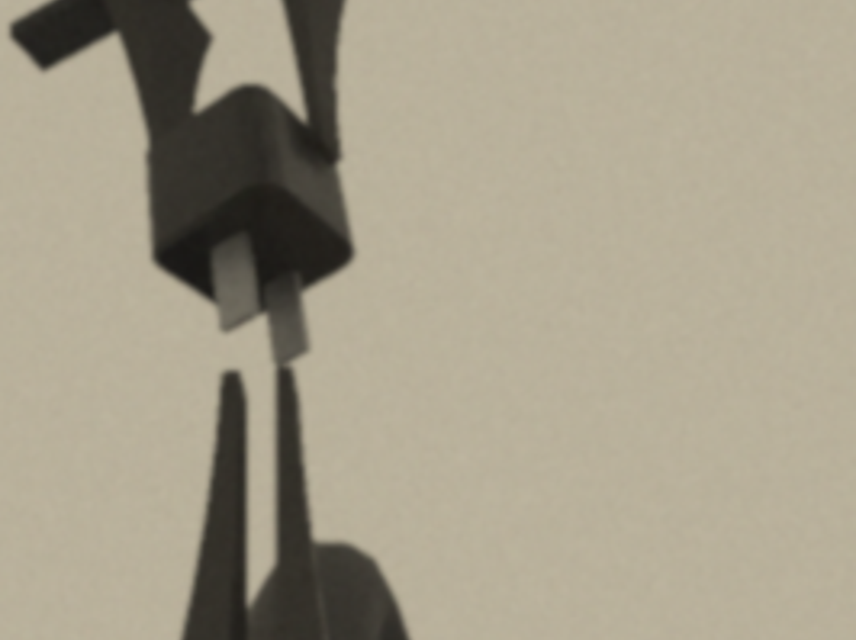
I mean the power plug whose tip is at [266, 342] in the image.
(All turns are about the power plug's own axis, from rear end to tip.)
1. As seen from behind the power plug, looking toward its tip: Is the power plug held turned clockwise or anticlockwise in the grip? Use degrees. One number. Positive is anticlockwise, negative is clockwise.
-8

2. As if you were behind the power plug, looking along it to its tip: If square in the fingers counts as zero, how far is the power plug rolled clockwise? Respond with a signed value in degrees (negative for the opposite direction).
+8

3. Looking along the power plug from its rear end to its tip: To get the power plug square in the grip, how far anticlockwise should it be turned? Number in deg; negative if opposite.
+8

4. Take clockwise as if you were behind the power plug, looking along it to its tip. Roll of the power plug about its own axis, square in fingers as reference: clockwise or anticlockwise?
Clockwise
